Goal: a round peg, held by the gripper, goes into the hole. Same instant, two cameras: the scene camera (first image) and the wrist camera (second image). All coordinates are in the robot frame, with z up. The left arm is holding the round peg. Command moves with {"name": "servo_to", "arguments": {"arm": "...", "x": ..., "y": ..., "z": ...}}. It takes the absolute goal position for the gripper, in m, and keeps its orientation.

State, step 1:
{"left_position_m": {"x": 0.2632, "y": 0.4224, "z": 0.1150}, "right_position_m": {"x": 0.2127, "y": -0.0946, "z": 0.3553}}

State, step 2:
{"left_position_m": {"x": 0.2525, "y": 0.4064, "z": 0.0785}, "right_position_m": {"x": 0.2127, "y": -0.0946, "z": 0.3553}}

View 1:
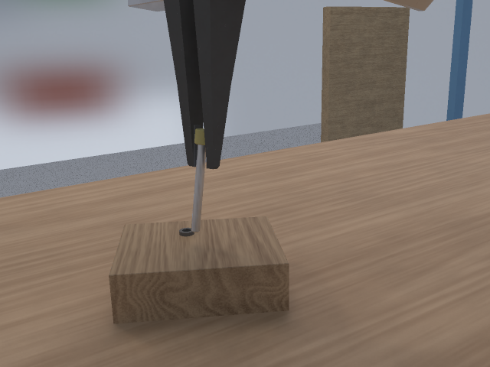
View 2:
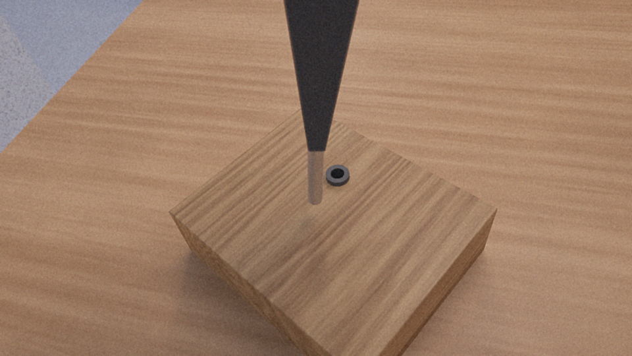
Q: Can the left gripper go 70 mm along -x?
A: {"name": "servo_to", "arguments": {"arm": "left", "x": 0.1825, "y": 0.4064, "z": 0.0785}}
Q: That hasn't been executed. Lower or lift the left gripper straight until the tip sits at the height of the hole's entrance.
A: {"name": "servo_to", "arguments": {"arm": "left", "x": 0.2525, "y": 0.4064, "z": 0.0727}}
